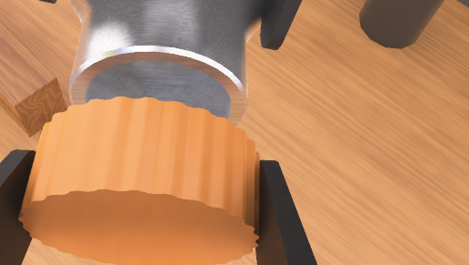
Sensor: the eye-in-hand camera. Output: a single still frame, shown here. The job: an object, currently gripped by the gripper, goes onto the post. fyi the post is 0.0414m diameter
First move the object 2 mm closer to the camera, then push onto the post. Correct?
No. That move goes the wrong way. Move the object 2 mm farther from the camera. Then guide it straight on.
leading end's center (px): (151, 156)
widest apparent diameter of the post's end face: 173 px
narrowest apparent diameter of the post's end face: 95 px
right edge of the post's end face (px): (242, 114)
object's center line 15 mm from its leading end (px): (143, 223)
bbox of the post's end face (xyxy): [71, 51, 244, 147]
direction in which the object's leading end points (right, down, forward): [0.05, -0.84, 0.54]
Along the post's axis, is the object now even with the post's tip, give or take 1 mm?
no
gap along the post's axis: 14 mm
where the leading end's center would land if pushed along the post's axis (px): (157, 102)
